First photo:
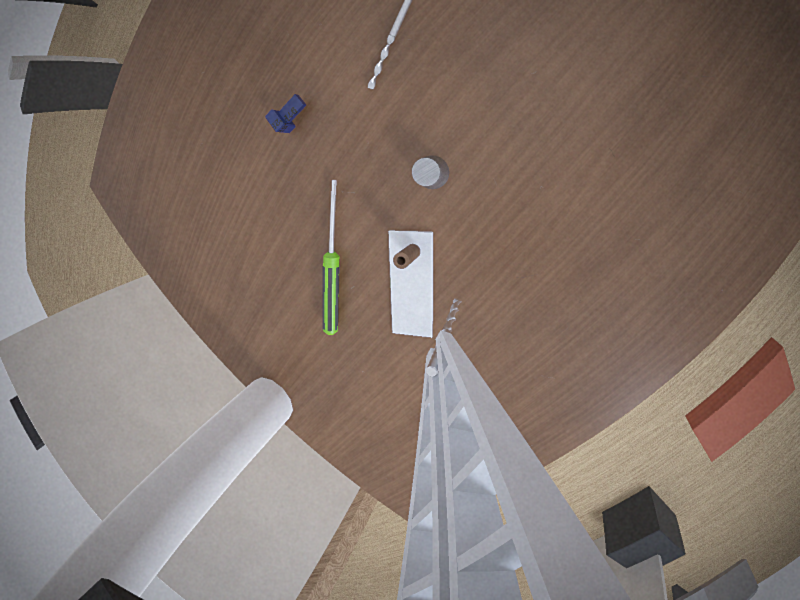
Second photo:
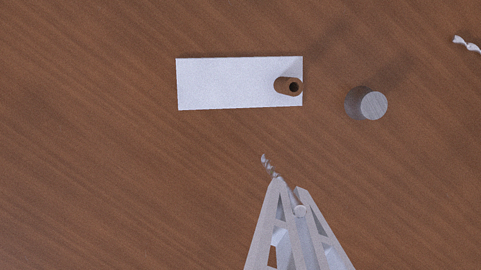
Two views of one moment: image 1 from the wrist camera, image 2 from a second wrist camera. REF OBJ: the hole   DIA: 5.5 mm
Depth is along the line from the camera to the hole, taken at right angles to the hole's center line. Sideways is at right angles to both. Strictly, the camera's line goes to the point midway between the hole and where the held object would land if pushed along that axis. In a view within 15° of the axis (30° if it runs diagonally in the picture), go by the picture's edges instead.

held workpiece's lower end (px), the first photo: (457, 300)
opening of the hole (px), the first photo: (401, 260)
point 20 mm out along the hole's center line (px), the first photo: (389, 269)
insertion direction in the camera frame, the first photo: [0.31, -0.33, 0.89]
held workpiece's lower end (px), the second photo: (263, 157)
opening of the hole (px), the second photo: (294, 87)
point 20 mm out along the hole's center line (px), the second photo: (305, 89)
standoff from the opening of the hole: 9 mm
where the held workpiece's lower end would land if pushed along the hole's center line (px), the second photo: (260, 154)
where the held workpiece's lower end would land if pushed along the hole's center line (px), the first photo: (460, 295)

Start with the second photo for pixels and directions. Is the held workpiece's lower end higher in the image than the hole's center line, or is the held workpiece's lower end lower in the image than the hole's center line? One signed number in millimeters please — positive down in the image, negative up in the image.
+40

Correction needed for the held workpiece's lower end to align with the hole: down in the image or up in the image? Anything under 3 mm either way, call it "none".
up

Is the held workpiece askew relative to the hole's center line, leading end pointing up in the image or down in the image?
up

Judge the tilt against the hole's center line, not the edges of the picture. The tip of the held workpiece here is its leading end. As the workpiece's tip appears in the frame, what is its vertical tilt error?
Tip tilted up

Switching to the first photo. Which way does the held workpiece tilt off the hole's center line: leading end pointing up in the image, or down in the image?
up

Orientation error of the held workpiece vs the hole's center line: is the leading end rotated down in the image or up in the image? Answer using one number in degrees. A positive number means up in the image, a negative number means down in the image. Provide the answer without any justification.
+2
